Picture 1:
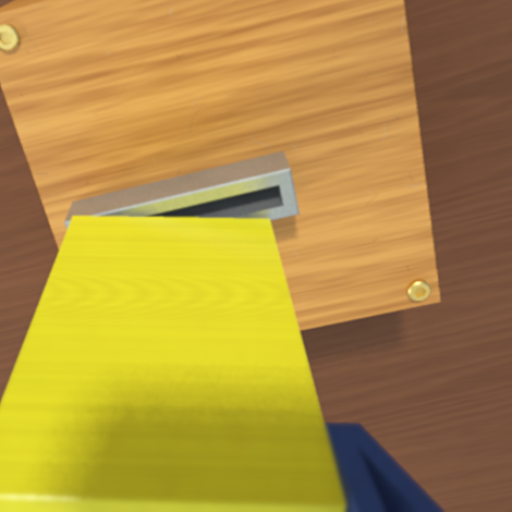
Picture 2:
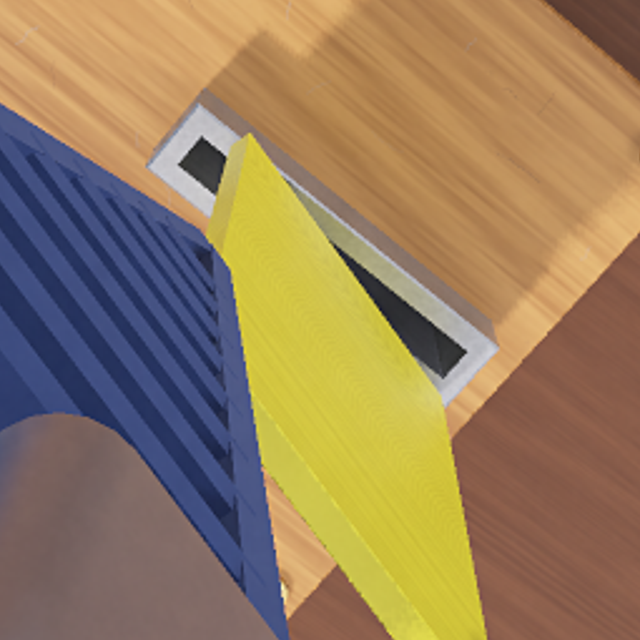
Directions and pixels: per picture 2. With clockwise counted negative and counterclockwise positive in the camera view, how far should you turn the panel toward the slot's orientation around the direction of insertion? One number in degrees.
+15°
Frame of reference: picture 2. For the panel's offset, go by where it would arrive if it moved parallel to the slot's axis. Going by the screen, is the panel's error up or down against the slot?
The error is down on the screen.
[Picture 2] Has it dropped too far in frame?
Yes
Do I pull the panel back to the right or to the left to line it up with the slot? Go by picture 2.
left
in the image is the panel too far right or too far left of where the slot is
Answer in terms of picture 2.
too far right
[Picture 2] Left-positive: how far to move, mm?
1.9 mm
